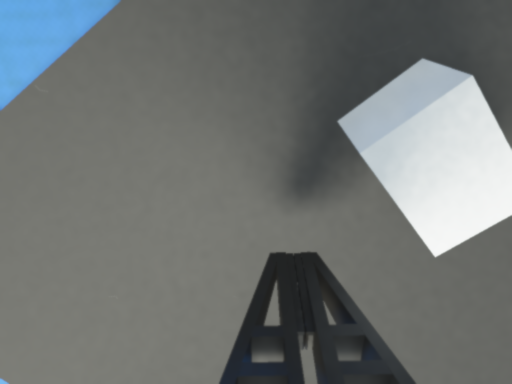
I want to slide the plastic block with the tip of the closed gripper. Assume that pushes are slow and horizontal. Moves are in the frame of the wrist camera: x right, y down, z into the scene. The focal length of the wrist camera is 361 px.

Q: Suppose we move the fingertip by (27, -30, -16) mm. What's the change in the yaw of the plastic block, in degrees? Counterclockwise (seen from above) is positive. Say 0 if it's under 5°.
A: -32
